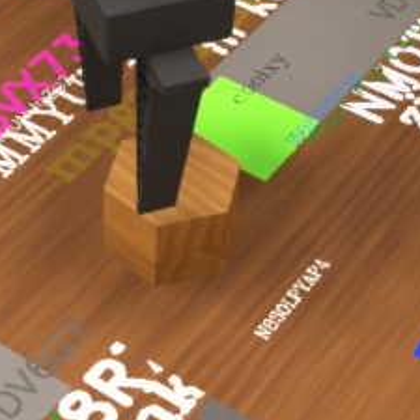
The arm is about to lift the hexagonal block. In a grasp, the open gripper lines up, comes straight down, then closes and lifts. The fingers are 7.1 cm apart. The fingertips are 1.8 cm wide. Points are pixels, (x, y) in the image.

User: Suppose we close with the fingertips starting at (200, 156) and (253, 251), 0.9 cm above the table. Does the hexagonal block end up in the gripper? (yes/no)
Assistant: no
